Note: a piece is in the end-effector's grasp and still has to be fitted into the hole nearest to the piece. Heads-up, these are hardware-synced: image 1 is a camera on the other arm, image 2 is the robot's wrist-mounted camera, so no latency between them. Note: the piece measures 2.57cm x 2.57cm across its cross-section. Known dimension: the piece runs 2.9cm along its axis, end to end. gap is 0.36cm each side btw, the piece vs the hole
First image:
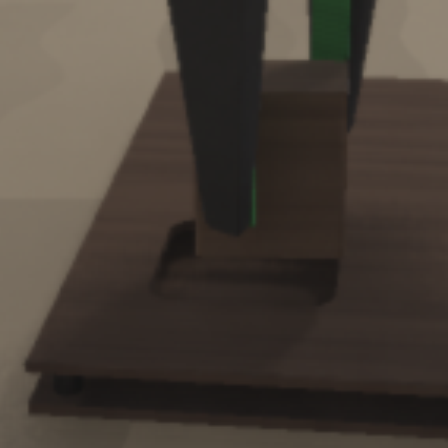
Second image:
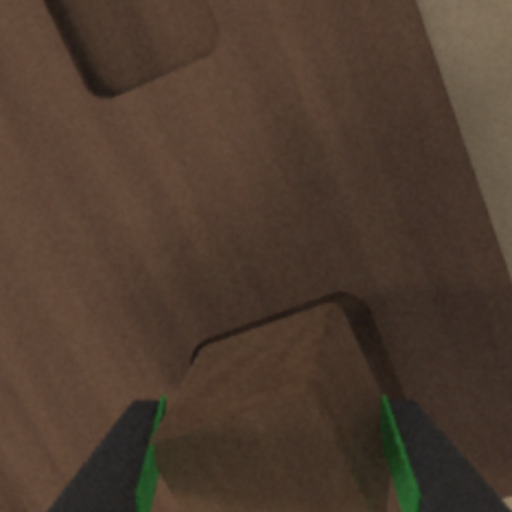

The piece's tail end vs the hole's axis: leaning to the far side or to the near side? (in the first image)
far side
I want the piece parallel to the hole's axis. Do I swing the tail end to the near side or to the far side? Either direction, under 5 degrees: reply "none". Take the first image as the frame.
near side
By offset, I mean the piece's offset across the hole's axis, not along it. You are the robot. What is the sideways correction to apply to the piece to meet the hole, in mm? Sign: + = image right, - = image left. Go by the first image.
-4 mm
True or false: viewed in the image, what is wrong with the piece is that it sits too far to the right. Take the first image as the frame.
True
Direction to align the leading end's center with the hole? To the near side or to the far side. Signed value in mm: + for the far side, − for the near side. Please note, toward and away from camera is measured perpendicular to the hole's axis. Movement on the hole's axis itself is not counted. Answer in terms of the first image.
+1
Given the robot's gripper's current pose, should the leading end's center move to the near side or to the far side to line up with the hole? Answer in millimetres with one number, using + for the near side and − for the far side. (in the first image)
-1
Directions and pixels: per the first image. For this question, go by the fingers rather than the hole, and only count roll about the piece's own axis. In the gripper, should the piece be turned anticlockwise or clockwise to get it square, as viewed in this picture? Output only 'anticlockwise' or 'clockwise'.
clockwise
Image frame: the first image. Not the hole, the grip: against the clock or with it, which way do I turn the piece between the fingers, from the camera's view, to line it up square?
with
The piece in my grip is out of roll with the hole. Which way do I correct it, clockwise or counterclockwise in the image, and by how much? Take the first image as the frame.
Clockwise, by 2°.
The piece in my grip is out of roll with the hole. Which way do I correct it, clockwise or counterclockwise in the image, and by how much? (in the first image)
Clockwise, by 2°.
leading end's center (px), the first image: (273, 234)
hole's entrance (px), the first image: (248, 260)
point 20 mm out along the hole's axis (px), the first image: (248, 159)
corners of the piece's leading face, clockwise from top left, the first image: (209, 211), (345, 214), (344, 260), (194, 257)
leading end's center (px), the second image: (297, 389)
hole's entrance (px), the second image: (304, 397)
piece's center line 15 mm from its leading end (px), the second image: (282, 438)
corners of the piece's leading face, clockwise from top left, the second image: (197, 348), (337, 299), (398, 430), (262, 468)
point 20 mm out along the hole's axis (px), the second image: (298, 456)
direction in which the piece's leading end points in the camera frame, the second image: [0.20, -0.43, 0.88]
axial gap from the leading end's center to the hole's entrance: 6 mm
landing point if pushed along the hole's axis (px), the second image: (299, 373)
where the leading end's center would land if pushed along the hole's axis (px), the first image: (273, 264)
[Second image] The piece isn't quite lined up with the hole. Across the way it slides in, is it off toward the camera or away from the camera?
toward
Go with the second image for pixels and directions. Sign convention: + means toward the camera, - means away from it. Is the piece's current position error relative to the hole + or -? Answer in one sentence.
The error is +.
